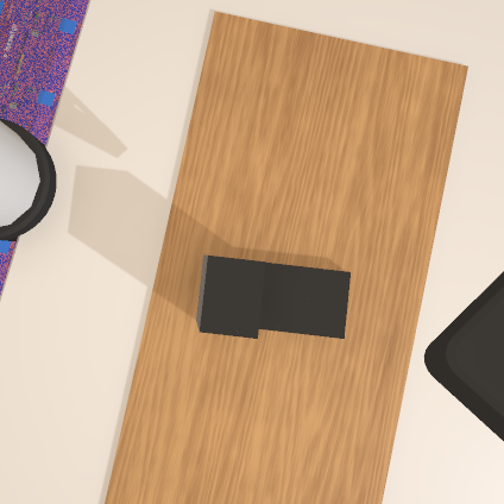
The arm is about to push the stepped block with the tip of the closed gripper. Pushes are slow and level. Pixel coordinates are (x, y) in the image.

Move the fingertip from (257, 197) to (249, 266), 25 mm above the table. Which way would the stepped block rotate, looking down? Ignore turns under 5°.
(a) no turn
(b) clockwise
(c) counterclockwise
a
